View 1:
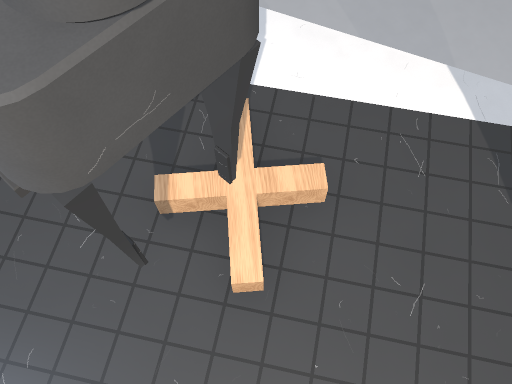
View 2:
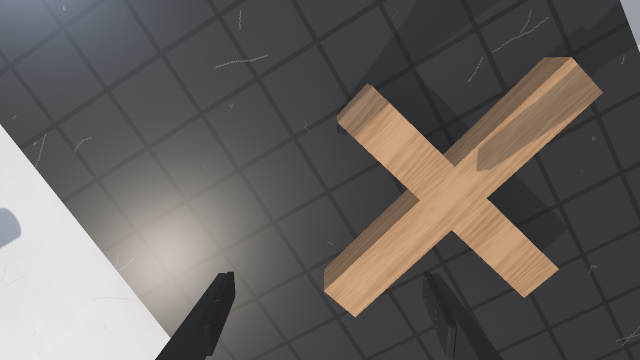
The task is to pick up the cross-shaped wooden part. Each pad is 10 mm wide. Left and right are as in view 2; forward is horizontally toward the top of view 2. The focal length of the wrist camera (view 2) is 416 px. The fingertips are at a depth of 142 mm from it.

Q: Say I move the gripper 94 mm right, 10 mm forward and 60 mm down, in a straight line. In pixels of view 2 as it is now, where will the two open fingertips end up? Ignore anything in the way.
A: (460, 200) and (597, 200)

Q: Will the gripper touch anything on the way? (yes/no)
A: yes

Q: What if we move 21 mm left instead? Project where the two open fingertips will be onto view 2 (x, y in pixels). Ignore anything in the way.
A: (175, 283) and (362, 283)

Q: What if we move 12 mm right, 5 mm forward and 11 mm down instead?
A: (273, 256) and (450, 256)

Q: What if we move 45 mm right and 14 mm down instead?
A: (362, 265) and (535, 265)

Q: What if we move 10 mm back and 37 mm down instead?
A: (254, 260) and (402, 260)

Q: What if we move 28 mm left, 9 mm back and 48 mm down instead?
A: (198, 247) and (337, 247)
